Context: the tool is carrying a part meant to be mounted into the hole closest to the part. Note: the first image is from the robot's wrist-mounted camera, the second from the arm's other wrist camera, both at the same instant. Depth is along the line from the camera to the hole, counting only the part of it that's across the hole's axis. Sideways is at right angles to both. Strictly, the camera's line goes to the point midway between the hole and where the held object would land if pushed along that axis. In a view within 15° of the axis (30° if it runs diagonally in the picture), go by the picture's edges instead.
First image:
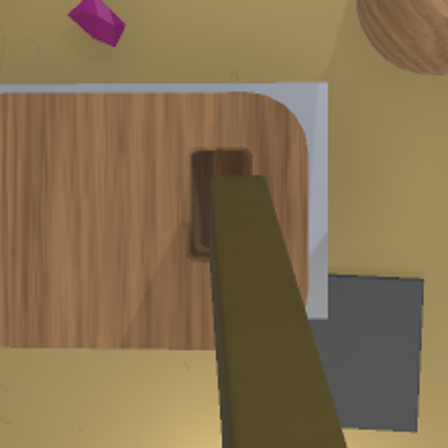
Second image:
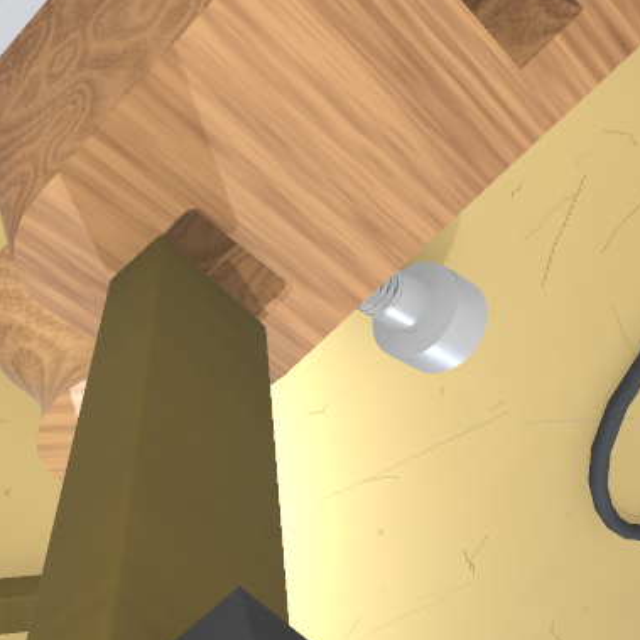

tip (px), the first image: (237,225)
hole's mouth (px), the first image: (219,204)
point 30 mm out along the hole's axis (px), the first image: (193,224)
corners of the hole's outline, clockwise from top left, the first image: (189,151), (248,150), (248,258), (189,258)
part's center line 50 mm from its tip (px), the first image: (270,424)
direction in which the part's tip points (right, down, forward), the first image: [-0.11, -0.32, 0.94]
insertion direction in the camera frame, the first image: [0.05, -0.02, 1.00]
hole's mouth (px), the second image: (214,279)
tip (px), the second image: (187,306)
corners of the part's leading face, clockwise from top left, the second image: (107,282), (162,232), (268,329), (212,374)
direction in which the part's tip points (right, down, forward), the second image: [0.13, -0.45, 0.88]
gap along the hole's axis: 4.4 mm
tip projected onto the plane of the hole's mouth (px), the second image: (177,286)
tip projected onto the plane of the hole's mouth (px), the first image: (239,222)
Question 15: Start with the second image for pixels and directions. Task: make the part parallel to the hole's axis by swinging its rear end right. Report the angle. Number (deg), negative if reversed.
14
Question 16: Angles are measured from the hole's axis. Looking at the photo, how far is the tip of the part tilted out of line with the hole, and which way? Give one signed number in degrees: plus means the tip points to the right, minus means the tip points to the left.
14°
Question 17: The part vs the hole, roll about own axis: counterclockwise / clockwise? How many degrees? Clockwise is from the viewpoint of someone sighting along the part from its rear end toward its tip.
0°
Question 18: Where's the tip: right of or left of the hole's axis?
left
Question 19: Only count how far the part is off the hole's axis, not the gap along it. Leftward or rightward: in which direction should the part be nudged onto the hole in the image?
Rightward
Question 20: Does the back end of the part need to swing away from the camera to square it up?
Yes
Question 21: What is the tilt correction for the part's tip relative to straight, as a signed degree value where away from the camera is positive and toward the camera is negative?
-14°
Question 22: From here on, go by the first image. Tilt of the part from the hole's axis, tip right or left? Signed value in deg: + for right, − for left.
-9
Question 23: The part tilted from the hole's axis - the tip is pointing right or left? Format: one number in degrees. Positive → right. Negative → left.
-9
